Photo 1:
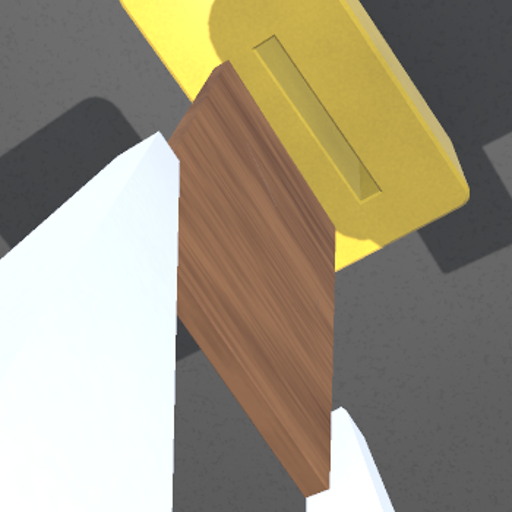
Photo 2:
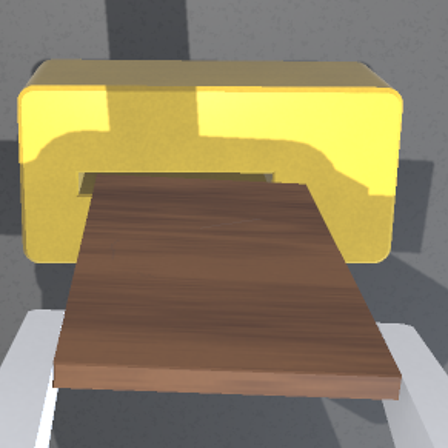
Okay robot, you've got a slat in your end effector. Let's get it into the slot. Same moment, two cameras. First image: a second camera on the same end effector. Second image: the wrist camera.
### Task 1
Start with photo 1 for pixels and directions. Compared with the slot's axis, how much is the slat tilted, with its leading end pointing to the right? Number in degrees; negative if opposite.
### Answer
0

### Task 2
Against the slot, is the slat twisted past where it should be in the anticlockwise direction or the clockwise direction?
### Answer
clockwise

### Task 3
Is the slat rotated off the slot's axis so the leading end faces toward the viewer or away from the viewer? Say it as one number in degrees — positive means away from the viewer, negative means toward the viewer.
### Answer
0
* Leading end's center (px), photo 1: (276, 149)
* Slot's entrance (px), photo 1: (318, 121)
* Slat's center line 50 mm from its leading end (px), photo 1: (237, 315)
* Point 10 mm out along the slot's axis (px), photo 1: (316, 140)
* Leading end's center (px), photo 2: (201, 186)
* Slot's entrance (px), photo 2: (175, 184)
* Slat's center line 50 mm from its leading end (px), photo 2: (222, 340)
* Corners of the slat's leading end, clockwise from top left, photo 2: (97, 173), (305, 183), (304, 199), (96, 190)
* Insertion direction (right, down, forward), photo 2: [-0.03, -0.23, 0.97]
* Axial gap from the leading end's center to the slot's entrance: 16.1 mm
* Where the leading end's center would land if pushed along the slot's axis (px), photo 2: (197, 157)
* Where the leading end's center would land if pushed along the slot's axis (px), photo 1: (283, 118)
